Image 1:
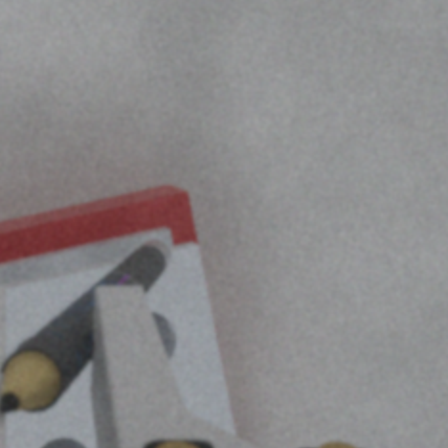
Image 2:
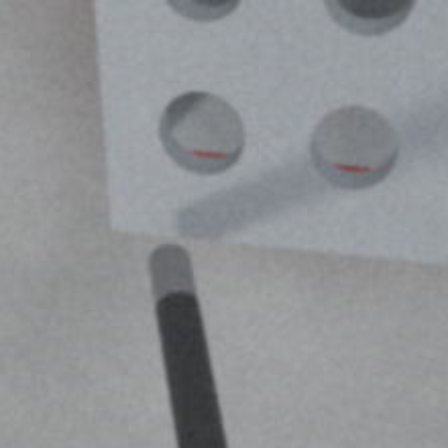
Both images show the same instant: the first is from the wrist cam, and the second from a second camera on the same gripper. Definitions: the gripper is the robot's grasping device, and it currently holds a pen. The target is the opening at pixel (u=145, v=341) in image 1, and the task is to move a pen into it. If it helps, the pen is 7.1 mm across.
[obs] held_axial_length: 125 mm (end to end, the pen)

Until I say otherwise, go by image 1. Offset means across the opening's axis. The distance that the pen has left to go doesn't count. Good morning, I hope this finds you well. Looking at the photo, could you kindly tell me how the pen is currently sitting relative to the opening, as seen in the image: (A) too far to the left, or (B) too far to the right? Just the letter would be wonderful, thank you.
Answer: B

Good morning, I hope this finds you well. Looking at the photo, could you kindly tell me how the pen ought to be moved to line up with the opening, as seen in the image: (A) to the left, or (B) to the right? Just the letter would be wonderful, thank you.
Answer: A

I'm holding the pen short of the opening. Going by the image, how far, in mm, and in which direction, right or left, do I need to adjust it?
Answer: 1 mm, left

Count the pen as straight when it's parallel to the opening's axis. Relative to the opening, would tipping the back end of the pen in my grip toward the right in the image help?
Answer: Yes

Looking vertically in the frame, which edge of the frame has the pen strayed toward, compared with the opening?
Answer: The top edge

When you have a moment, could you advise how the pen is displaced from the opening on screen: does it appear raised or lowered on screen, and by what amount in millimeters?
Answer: Raised, 19 mm
